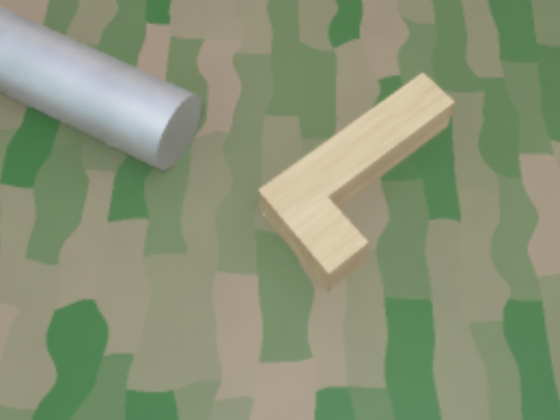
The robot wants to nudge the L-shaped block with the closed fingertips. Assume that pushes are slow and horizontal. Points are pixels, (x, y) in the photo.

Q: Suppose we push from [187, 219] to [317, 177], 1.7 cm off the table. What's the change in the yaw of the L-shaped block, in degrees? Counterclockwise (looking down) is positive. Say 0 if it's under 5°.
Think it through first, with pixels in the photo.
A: In the photo, it goes mostly right.
The center of mass is at [352, 173]. Projected to the push's height, it's at [353, 167].
The push's line passes through the center of mass.
Pushing right, through the center of mass, slides it with almost no turn.
Answer: 0
